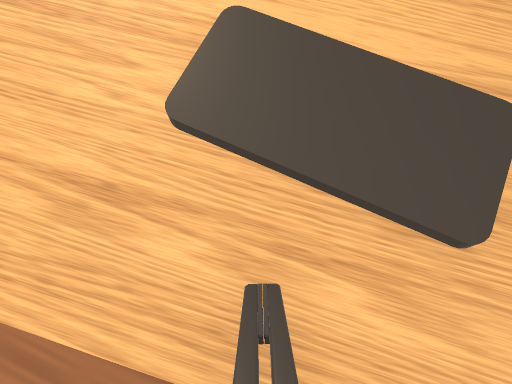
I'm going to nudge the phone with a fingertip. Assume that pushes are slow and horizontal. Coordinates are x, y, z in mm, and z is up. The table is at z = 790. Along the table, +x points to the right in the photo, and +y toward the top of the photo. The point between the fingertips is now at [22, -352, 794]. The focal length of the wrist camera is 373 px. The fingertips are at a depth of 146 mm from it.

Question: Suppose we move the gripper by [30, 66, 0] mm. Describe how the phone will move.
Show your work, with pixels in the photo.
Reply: The push goes from [262, 287] to [327, 135].
In the photo, it goes mostly up.
The center of mass is at [338, 115].
The push's line passes through the center of mass.
Pushing up, through the center of mass, slides it with almost no turn.
Answer: It slides along with almost no turn.

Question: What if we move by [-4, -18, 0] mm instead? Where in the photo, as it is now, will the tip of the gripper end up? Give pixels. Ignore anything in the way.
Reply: [252, 335]
